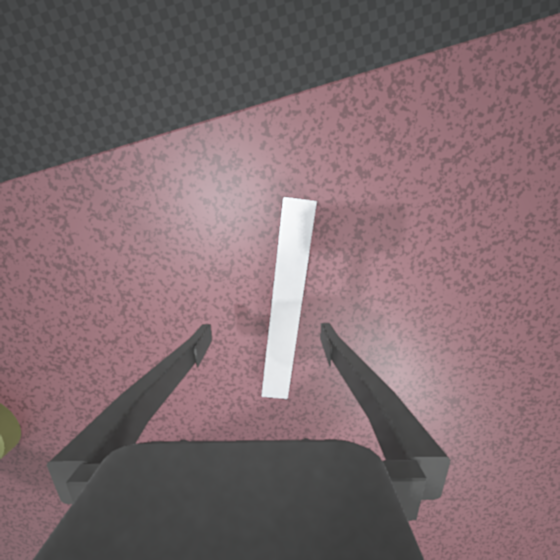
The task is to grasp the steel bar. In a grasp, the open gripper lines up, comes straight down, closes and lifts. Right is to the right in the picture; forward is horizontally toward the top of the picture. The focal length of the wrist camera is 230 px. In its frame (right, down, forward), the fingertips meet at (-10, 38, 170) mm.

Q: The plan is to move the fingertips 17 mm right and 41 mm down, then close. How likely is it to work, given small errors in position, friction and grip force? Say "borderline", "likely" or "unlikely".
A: borderline
